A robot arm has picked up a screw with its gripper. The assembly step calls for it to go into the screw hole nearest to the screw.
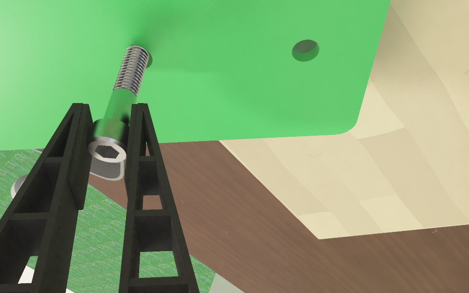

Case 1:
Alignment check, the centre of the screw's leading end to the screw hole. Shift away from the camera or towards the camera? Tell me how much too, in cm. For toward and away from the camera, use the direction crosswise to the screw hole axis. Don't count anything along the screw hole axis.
0.26 cm away
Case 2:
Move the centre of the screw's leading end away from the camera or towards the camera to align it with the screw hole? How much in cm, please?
0.26 cm away
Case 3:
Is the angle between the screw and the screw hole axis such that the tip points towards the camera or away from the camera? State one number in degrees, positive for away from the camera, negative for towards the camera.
-5.3
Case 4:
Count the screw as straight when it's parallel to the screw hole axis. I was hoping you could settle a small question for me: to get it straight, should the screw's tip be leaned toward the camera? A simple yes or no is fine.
No
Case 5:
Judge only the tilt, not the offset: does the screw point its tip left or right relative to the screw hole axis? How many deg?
5.4 degrees right
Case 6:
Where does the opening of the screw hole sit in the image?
(138, 58)
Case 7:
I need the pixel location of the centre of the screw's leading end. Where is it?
(137, 53)
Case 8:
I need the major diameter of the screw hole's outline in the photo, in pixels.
28
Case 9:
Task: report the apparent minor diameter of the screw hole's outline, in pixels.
21
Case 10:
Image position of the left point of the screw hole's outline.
(124, 55)
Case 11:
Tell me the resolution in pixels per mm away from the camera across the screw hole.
2.2
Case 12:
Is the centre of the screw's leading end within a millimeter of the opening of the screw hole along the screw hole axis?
Yes
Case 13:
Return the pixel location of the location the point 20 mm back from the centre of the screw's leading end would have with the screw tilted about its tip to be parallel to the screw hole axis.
(130, 95)
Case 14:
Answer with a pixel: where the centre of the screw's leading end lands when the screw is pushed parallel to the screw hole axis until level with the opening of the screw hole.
(138, 52)
